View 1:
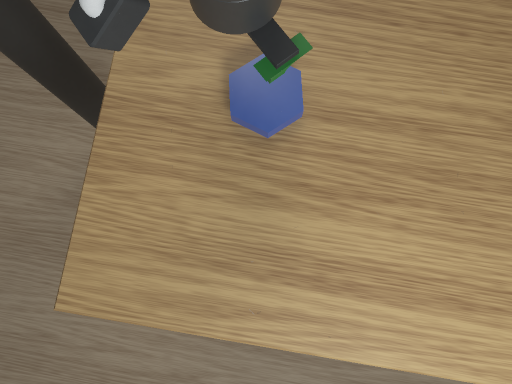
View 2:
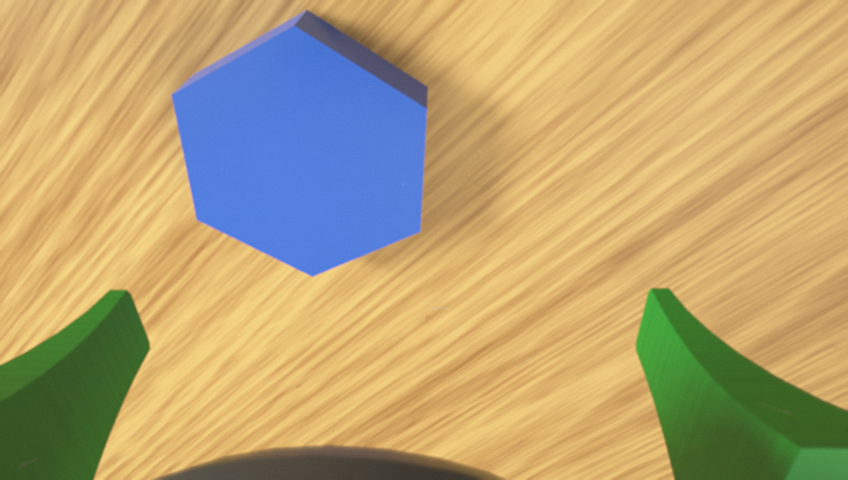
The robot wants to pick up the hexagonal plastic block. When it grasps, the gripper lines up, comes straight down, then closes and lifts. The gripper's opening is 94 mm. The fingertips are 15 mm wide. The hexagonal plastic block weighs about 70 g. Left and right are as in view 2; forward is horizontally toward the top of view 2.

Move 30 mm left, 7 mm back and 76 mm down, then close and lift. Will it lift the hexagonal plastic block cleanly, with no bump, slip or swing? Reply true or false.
true

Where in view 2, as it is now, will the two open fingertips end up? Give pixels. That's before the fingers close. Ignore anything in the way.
[155, 166] and [462, 163]

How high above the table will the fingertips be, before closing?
14 mm
